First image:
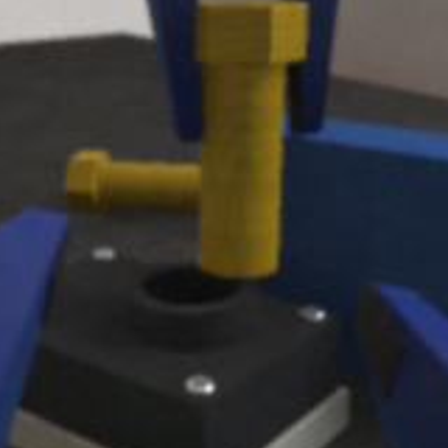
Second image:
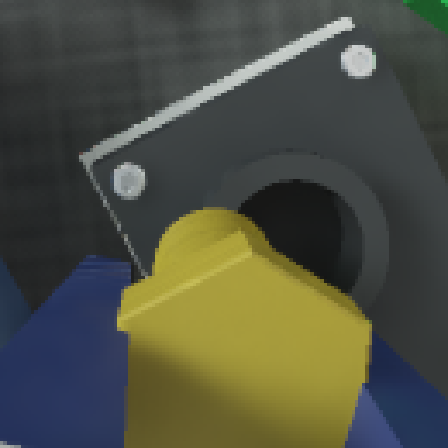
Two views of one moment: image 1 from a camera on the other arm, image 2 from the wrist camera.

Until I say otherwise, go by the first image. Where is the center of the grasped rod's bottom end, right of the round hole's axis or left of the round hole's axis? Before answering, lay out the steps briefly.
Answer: Tip at (238, 264), round hole at (191, 285)
Gap along the axis ≈ 2.6 mm
Pushed straight in, it lands at (238, 273)
Its miss has a component of 46.6 px right
Scale that way ≈ 3.7 px/mm
Offset = 46.6 / 3.7 = 12.6 mm
So: Right

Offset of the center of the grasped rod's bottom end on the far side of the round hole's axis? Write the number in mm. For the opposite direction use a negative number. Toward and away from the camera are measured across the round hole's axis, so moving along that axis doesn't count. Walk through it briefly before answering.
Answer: The first image: tip at (238, 264), round hole at (191, 285)
The second image: tip at (213, 267), round hole at (294, 251)
Let g be the gap along the axis, d the offset away from the first image's camera, and s the offset to the right in the first image
s ≈ 12.6 mm
In the first image it looks 5.5 mm out along the axis: 0.92 g + 0.38 d - 0.01 s = 5.5
In the second image it looks 12.1 mm across the axis (down is positive): 0.95 d + 0.32 s = 12.1
Solving: g = 2.6 mm, d = 8.5 mm
So: 8.5
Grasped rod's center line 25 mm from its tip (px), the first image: (240, 175)
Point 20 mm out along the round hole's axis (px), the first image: (190, 213)
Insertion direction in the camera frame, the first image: [0.02, 0.96, 0.29]
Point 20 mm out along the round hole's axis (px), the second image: (315, 271)
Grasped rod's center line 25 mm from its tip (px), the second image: (221, 299)
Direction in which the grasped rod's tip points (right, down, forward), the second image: [-0.01, -0.15, 0.99]
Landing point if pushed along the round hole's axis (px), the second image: (212, 264)

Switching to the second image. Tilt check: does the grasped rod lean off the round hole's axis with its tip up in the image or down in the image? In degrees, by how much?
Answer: 1° up
